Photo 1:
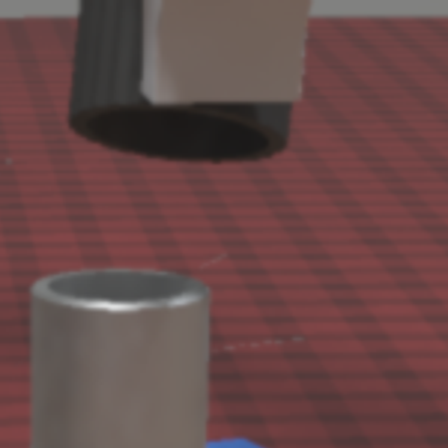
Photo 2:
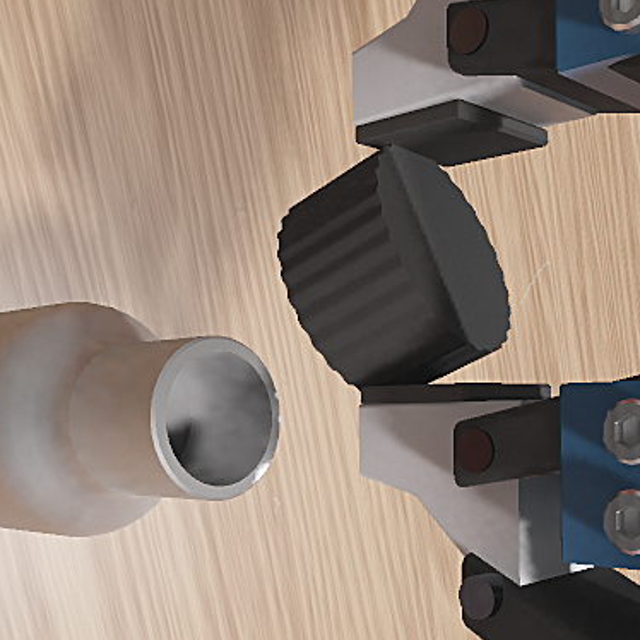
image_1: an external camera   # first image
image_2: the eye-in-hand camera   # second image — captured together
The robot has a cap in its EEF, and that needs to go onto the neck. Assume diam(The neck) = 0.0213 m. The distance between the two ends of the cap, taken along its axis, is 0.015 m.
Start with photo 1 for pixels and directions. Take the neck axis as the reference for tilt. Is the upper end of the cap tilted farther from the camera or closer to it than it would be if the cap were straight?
farther
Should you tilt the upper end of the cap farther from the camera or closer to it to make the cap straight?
closer
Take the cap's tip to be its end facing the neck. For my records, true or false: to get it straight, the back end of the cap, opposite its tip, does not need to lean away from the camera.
True
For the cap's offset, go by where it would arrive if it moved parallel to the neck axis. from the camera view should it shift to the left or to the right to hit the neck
to the left
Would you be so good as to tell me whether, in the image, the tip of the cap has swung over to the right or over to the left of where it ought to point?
It has swung 5° over to the left.
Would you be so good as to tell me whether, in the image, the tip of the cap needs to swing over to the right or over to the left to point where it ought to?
It needs to swing 5° over to the right.
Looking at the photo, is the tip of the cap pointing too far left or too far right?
It's pointing too far left.
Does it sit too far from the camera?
Yes.
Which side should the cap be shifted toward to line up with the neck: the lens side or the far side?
the lens side
